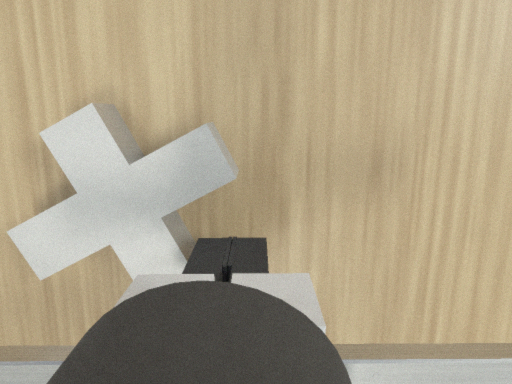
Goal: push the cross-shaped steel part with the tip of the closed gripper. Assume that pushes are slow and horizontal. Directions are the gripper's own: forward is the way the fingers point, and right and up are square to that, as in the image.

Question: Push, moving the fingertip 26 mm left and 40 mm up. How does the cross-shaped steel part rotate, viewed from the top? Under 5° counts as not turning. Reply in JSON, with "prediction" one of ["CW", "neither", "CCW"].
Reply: {"prediction": "CCW"}
